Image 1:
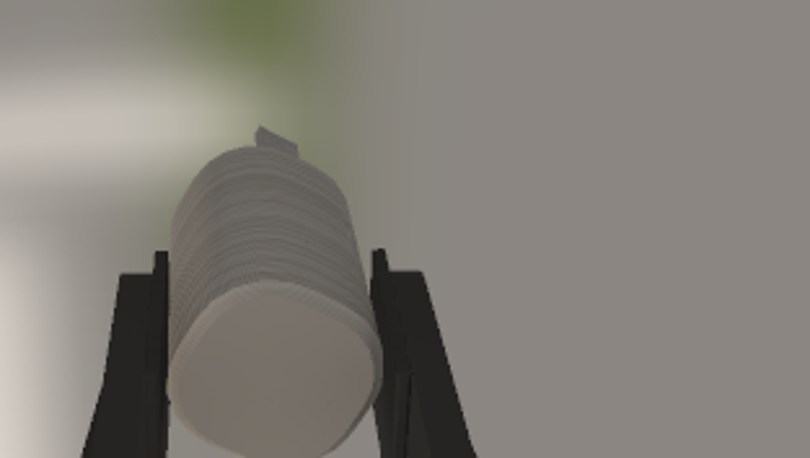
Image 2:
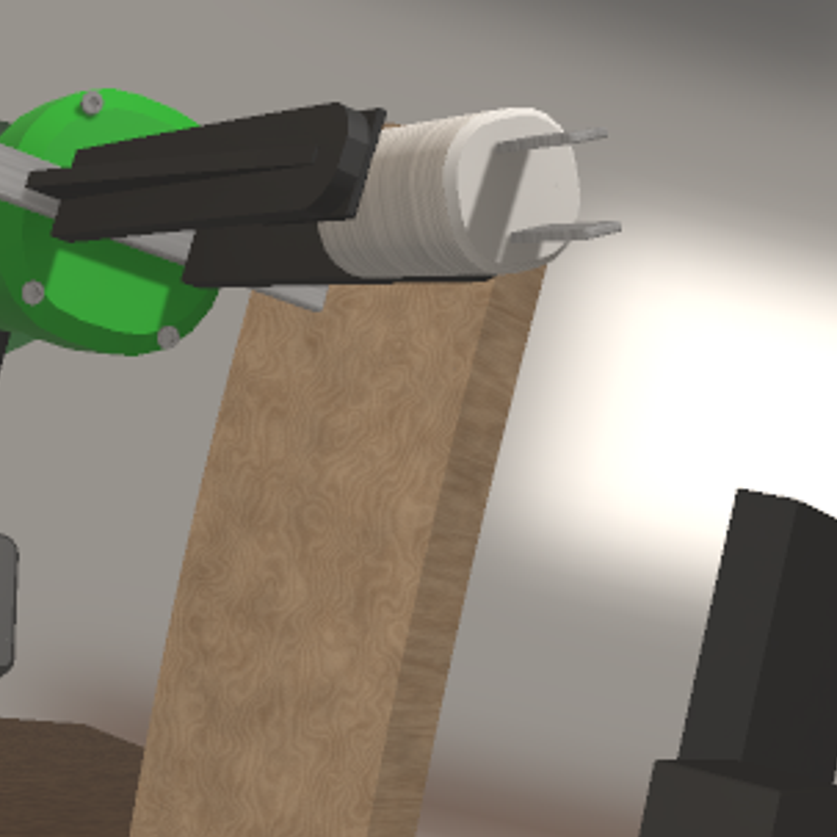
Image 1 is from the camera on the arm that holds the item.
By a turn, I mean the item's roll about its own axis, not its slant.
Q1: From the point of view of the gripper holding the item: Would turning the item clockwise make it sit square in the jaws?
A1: no
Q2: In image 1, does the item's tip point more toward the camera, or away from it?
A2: away
